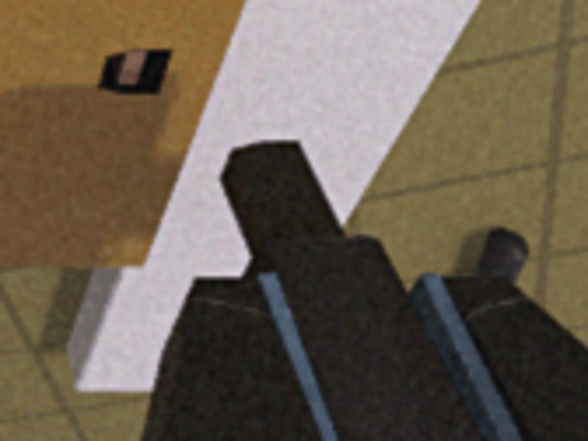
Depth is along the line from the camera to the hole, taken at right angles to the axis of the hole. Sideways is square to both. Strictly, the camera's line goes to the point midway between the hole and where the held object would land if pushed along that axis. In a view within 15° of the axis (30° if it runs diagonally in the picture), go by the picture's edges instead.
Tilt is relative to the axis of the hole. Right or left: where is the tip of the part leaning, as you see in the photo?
left

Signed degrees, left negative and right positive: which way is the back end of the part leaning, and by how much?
+2.8°

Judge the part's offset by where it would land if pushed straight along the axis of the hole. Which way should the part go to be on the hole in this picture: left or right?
left

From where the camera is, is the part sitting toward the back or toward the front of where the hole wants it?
back

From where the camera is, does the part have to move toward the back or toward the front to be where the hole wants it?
front
